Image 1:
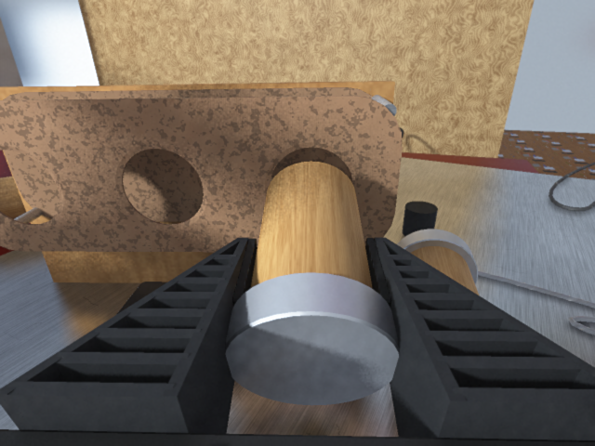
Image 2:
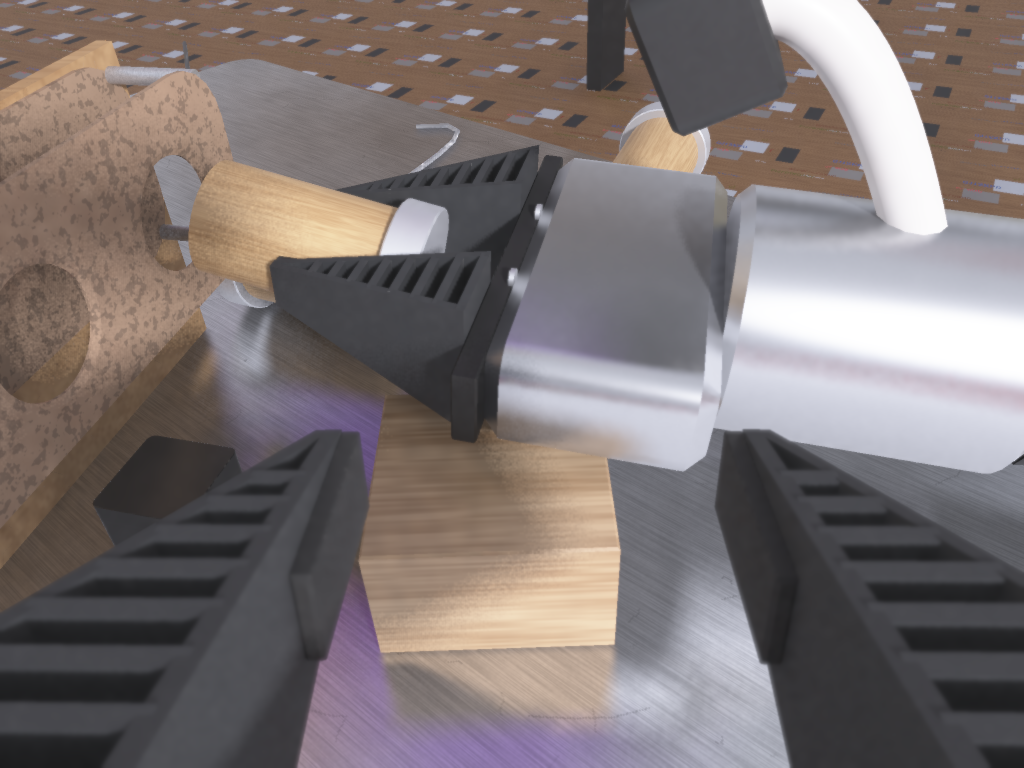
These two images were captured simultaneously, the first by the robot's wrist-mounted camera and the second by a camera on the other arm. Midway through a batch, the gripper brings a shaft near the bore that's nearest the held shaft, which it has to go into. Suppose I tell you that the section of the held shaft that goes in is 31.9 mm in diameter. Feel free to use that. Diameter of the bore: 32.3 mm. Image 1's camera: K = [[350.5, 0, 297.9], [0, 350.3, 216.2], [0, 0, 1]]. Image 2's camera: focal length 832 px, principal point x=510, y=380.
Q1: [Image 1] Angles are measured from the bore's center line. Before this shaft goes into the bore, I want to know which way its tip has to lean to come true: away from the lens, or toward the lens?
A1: Away from the lens
